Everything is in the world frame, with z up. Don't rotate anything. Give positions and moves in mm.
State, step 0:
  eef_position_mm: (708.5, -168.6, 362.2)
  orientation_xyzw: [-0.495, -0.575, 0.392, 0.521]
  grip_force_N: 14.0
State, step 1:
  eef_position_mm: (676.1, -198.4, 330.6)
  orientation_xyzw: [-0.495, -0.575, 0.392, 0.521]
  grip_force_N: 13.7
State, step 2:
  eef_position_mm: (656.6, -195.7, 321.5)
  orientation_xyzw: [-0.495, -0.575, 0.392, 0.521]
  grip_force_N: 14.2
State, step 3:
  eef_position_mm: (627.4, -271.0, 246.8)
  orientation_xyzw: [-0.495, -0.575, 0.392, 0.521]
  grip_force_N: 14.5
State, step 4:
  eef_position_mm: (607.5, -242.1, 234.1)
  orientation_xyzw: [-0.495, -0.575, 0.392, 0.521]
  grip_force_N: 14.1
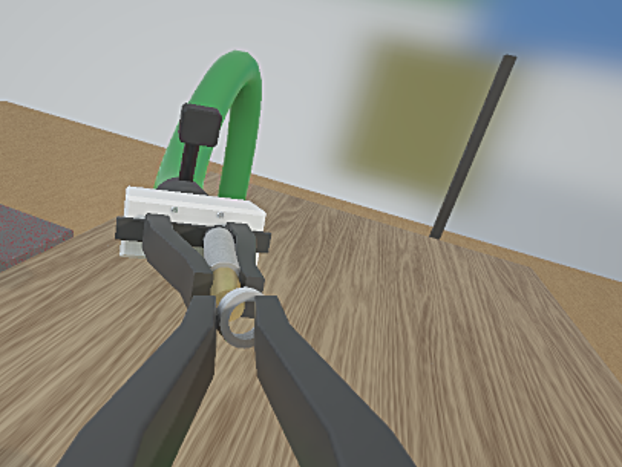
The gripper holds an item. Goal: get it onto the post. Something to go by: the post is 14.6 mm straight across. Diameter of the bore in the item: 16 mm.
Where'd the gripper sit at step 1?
(676.1, -198.4, 330.6)
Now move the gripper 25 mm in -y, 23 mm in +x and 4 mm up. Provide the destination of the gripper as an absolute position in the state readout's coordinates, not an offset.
(630.5, -267.1, 238.1)
